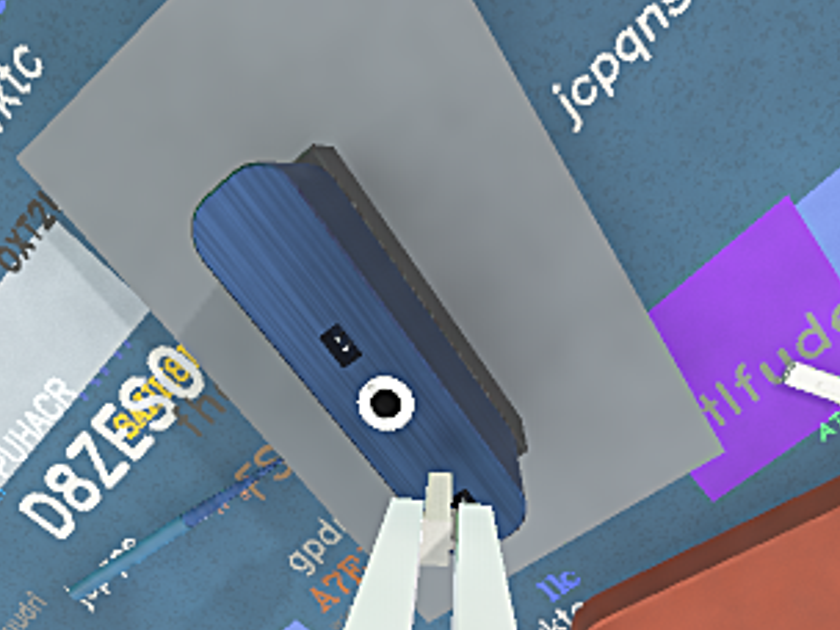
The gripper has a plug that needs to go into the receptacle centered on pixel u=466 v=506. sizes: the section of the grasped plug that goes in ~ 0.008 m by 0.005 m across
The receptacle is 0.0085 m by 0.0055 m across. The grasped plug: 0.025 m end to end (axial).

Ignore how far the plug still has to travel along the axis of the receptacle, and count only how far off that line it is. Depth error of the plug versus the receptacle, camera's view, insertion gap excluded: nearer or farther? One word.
nearer
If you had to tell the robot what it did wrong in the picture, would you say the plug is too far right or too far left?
I'd say it's too far left.
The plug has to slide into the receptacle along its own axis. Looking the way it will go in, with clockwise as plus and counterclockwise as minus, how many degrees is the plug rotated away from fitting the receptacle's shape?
+40°
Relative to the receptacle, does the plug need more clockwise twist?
No.
